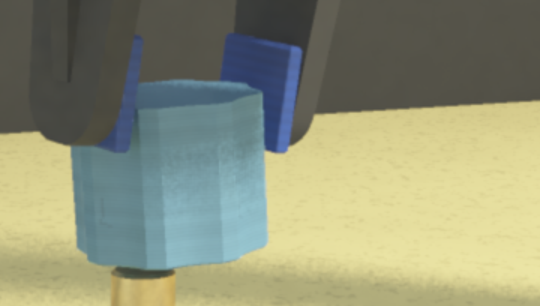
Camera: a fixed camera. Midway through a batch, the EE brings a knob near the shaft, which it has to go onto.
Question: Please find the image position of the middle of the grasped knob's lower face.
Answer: [173, 247]
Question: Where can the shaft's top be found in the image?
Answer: [143, 268]
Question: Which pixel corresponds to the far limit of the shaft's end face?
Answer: [143, 262]
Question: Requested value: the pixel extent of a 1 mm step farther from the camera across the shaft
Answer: 1.6
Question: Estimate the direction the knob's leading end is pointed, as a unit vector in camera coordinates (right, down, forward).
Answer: [0.02, 0.98, 0.22]
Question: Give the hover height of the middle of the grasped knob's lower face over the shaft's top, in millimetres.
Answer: 2.6
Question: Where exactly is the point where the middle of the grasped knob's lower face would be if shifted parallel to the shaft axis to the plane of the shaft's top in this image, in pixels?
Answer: [173, 265]
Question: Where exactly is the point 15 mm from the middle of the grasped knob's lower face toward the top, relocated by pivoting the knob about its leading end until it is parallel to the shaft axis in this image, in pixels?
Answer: [173, 139]
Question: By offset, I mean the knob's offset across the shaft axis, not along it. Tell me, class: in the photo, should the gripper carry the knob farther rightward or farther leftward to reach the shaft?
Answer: It should carry it farther leftward.
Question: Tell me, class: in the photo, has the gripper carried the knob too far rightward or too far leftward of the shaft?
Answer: It has carried it too far rightward.
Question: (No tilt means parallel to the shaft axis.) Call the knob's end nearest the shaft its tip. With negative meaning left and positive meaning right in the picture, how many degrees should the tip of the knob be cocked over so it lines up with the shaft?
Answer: -3°
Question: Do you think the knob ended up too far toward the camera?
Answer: No
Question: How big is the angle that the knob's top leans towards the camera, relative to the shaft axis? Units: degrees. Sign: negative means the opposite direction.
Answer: 1
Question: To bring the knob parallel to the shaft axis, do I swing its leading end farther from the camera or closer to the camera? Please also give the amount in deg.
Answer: 1 degree closer
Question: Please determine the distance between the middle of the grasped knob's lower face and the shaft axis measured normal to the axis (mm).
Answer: 4.4
